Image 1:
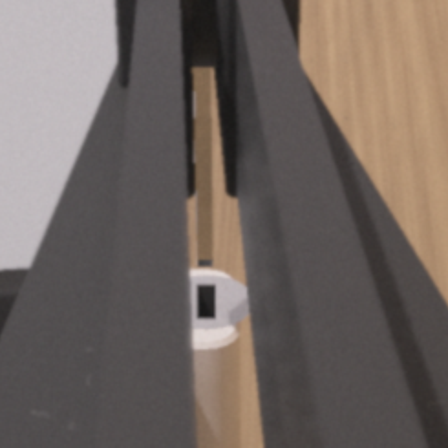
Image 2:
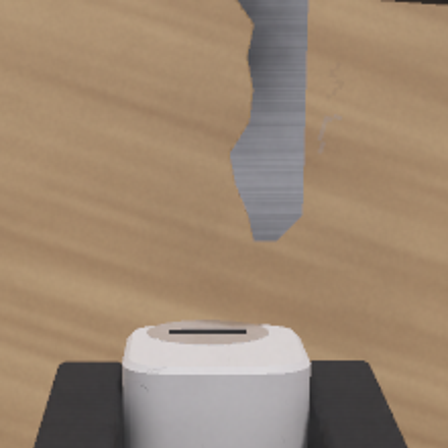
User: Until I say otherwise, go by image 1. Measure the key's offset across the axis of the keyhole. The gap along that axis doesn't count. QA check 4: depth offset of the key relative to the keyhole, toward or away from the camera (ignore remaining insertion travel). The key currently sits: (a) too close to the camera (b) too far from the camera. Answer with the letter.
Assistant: a
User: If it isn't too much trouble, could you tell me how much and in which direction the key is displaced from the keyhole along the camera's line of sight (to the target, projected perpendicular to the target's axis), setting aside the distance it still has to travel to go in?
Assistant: 6.5 mm toward the camera
